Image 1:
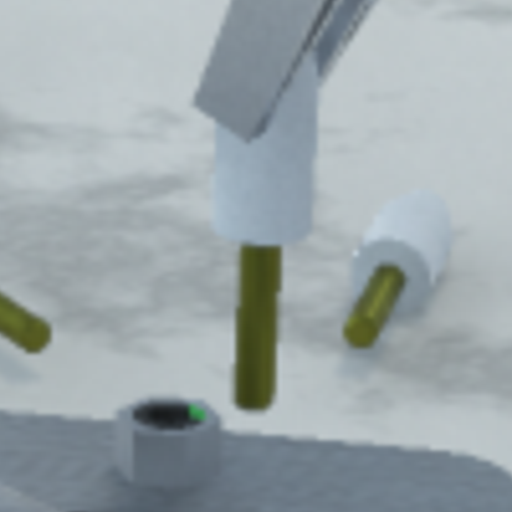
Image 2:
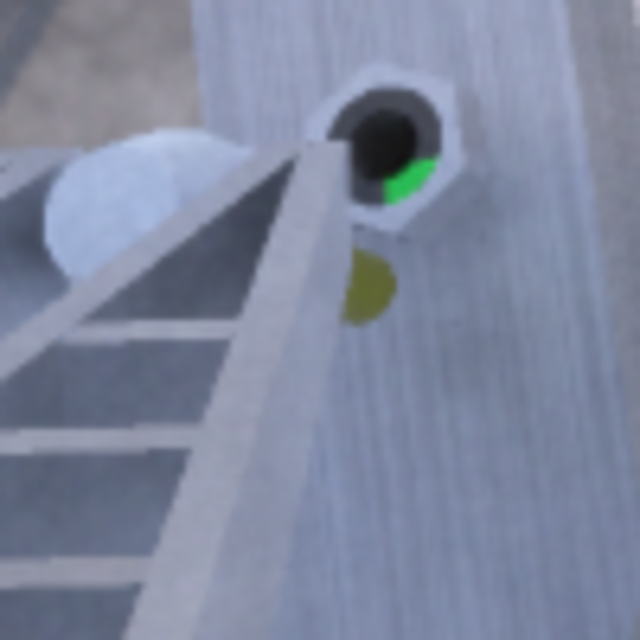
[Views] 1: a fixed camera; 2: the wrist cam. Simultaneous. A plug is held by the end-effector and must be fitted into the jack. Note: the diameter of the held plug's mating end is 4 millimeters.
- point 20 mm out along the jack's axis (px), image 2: (266, 93)
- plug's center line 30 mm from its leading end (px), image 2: (180, 233)
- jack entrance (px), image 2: (383, 146)
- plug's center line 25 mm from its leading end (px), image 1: (265, 156)
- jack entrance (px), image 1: (169, 415)
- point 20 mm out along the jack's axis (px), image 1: (173, 218)
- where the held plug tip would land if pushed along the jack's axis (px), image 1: (252, 429)
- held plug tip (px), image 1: (253, 407)
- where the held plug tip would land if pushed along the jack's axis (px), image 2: (376, 293)
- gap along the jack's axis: 2.2 mm
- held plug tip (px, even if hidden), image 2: (364, 289)

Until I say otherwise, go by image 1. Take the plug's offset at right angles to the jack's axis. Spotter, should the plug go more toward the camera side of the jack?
No

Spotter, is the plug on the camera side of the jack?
Yes

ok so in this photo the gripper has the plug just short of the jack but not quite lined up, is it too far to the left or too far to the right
too far to the right

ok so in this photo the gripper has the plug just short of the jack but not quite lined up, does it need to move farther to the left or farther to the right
farther to the left
